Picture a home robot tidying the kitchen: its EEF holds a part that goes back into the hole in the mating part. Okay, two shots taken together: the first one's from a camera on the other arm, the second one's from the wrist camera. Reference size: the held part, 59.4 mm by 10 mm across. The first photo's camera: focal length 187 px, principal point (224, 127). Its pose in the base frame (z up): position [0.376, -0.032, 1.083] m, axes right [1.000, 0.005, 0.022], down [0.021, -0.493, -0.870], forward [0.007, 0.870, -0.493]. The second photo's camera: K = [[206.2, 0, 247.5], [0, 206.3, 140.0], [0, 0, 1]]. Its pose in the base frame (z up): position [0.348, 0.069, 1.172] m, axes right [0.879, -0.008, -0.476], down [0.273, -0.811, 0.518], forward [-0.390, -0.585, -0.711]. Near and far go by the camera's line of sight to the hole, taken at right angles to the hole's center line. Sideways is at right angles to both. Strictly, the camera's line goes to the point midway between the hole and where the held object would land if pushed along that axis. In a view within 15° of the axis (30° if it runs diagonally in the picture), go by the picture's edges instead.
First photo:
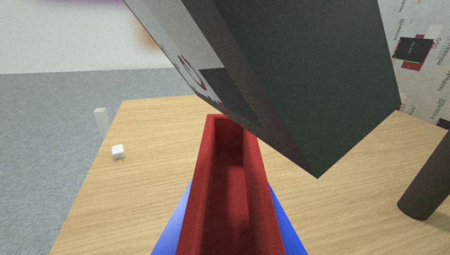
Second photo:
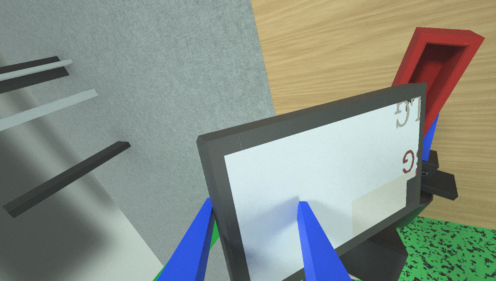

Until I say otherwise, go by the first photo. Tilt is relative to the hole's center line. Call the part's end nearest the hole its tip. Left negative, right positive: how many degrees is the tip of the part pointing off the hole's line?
34.3°
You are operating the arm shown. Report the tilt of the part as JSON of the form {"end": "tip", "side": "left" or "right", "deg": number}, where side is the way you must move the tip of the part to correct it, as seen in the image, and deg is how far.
{"end": "tip", "side": "left", "deg": 34.3}
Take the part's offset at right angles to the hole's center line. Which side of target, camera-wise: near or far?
Near.
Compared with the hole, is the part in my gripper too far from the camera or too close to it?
It's too close to the camera.
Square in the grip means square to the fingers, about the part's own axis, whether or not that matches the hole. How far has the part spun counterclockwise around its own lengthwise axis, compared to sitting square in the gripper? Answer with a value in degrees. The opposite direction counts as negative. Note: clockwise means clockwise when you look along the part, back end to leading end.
22.5
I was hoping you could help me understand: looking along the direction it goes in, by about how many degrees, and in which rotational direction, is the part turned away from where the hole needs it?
22.6° counterclockwise
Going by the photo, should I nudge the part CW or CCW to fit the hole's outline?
Nudge it 22.6° CW.
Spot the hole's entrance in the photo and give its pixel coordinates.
(229, 159)
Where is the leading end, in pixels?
(239, 102)
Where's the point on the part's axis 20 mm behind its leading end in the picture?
(183, 19)
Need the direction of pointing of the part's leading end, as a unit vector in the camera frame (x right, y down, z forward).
[0.56, 0.73, 0.40]
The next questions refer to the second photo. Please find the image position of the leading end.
(412, 146)
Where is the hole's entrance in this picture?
(412, 109)
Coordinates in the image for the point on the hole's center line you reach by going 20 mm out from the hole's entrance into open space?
(415, 127)
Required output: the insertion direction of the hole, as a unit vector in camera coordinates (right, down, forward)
[0.49, -0.51, 0.70]
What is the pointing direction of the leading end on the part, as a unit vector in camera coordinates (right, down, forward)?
[0.90, -0.26, 0.36]
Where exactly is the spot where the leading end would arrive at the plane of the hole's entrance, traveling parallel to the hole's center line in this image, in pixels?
(409, 123)
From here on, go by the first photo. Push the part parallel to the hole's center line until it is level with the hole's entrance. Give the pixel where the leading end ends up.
(235, 178)
